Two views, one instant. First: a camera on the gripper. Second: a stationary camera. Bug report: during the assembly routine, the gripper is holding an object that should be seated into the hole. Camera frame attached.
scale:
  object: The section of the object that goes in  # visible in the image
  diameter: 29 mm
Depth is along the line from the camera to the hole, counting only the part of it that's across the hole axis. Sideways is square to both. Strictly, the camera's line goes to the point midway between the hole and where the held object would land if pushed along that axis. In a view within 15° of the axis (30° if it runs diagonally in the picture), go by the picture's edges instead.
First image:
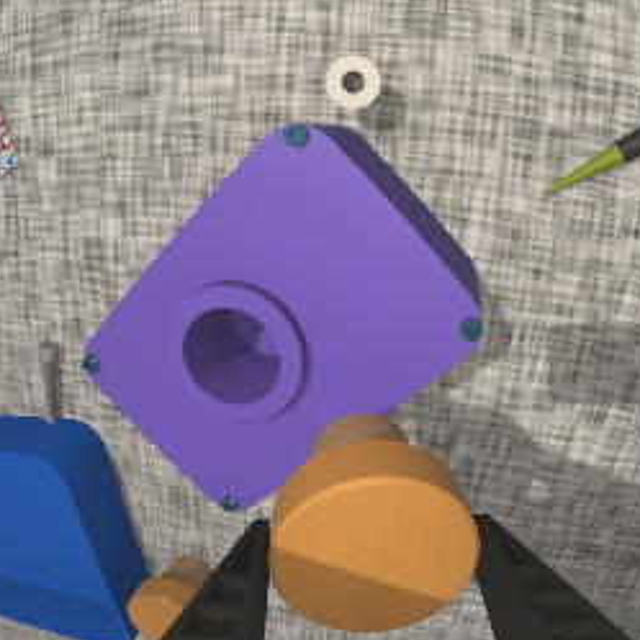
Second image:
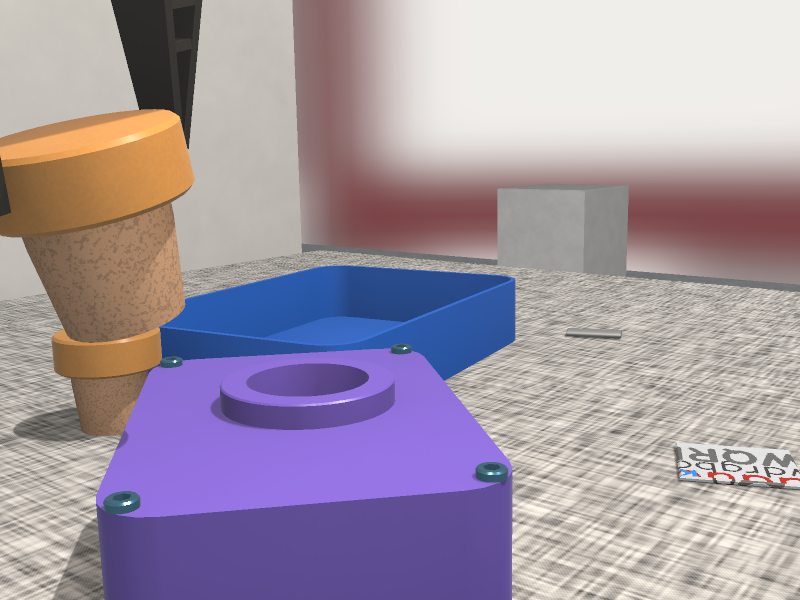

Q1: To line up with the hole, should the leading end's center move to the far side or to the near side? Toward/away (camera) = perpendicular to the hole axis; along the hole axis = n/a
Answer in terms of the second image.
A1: Far side

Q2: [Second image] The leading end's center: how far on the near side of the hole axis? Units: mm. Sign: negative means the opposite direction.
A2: 19.0
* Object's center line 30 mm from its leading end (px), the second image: [86, 177]
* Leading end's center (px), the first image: [360, 457]
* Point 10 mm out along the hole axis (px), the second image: [306, 338]
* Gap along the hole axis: 21.5 mm
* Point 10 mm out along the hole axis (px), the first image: [216, 372]
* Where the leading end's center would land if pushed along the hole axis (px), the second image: [134, 415]
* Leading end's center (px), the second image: [126, 316]

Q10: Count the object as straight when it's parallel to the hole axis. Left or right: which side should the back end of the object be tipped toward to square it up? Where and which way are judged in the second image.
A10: Right
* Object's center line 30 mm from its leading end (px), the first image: [372, 537]
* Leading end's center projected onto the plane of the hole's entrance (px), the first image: [374, 415]
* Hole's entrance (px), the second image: [307, 378]

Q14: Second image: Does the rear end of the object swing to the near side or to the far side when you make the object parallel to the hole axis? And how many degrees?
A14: Far side, 10 deg

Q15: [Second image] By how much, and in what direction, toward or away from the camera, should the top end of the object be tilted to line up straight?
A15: 10° away from the camera
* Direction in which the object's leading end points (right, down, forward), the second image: [0.14, 0.91, 0.38]
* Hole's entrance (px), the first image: [230, 357]
